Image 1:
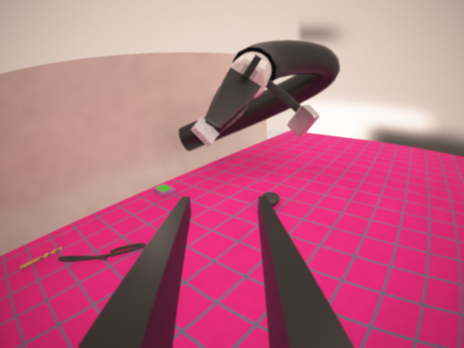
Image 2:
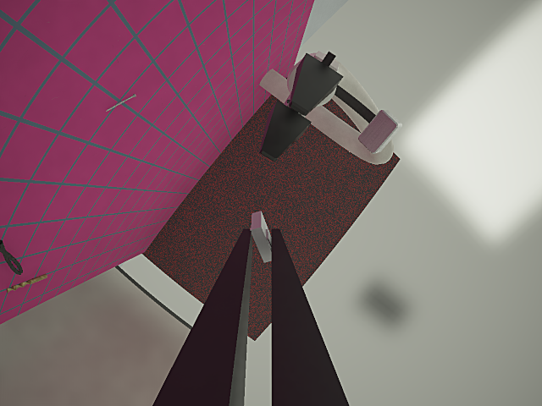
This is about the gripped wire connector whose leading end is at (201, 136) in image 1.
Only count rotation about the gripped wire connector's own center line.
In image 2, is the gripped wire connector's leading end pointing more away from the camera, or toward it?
away
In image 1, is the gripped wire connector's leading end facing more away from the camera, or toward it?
toward
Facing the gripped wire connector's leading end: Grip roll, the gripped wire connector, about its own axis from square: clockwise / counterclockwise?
clockwise
